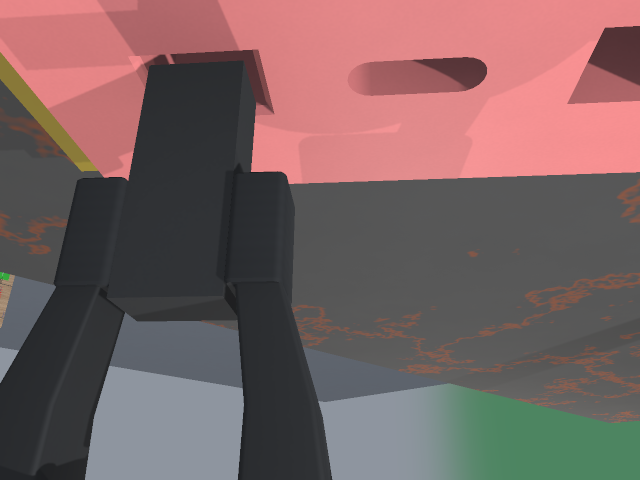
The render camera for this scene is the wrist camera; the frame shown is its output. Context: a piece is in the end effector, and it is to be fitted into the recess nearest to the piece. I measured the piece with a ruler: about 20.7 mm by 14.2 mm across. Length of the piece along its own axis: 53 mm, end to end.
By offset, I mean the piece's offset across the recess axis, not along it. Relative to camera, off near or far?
Near
